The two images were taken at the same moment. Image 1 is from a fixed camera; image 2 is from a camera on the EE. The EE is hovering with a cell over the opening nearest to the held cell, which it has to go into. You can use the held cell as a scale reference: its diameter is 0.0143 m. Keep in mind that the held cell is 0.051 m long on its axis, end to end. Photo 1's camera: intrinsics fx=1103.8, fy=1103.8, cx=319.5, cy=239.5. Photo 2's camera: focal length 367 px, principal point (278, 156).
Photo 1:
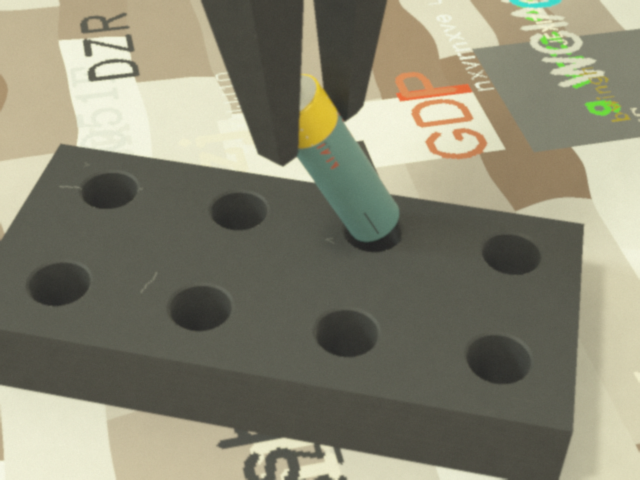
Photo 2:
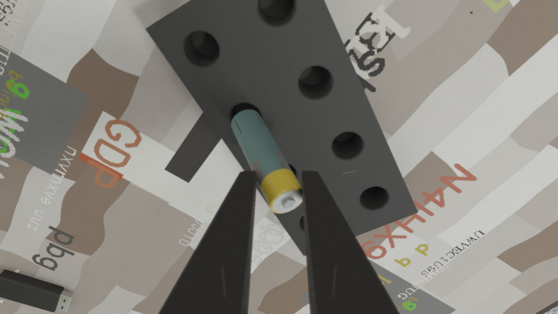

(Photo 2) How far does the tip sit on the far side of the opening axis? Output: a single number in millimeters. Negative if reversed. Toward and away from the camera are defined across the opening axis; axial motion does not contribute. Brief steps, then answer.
Photo 2: tip at (245, 121), opening at (245, 118)
Photo 1: tip at (374, 219), opening at (373, 230)
Let g be the gap along the axis, d the offset away from photo 2's camera, and s the offset to the right in photo 2
s ≈ 0.3 mm
In photo 2 it looks 1.3 mm out along the axis: 0.43 g + 0.91 d = 1.3
In photo 1 it looks 2.9 mm out along the axis: 0.73 g + 0.51 d - 0.45 s = 2.9
Solving: g = 4.7 mm, d = -0.8 mm
Answer: -0.8

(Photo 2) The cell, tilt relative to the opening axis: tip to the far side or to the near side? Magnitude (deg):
near side, 10 degrees

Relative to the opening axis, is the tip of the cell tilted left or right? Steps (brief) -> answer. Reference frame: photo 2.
Tip at (245, 121)
50 mm back along its center line: (288, 201)
If it were straight, that would be at (233, 182)
The difference has a component of 58.9 px right
At about 2.73 px/mm, that's 58.9 / 2.73 = 21.6 mm
Its tail end leans asin(21.6 / 50) = 26° that way, so its tip points left
Answer: left

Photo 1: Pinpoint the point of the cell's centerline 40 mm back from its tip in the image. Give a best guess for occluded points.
(309, 123)

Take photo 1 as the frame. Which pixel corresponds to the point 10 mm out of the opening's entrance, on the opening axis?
(375, 202)

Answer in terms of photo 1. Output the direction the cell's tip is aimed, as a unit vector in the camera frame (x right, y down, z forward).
[0.42, 0.56, 0.71]

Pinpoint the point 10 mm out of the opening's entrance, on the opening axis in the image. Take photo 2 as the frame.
(243, 127)

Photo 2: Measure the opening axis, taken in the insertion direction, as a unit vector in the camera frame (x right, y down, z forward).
[0.00, -0.51, 0.86]

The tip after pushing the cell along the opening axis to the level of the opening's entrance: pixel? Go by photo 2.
(246, 117)

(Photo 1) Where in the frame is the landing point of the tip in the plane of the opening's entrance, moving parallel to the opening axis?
(373, 232)
